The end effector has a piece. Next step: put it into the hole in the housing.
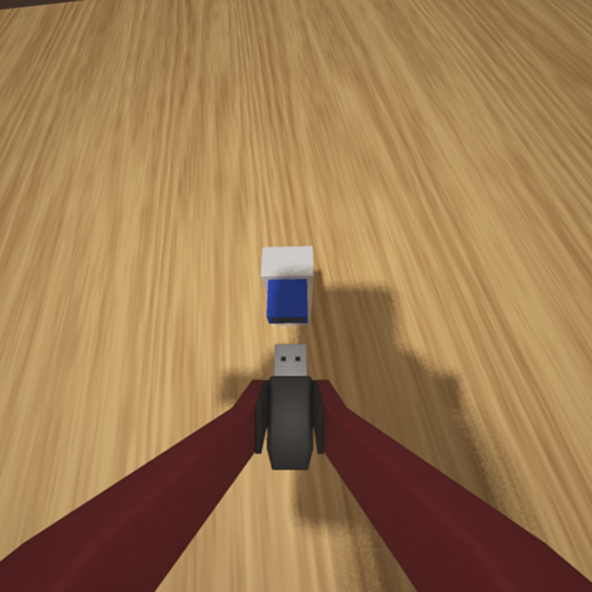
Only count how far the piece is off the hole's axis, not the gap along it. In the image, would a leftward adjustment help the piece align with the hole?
Yes
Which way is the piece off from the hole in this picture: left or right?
right
